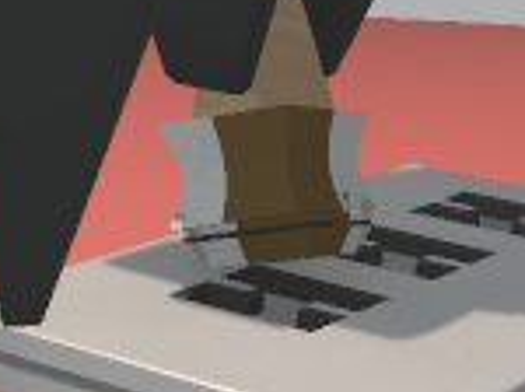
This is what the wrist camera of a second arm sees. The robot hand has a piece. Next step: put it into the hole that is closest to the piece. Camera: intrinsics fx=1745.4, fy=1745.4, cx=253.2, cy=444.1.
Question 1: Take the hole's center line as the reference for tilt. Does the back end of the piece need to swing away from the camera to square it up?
No
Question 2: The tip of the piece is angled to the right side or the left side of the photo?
It is angled to the right side.
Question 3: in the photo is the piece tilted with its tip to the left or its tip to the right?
right
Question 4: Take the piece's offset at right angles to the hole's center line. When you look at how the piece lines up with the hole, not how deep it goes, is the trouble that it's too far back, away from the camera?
Yes
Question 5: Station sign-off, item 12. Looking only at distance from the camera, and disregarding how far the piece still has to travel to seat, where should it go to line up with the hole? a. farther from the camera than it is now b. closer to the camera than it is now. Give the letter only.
b
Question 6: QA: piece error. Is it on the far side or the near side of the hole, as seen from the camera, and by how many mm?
Far side, 5.3 mm
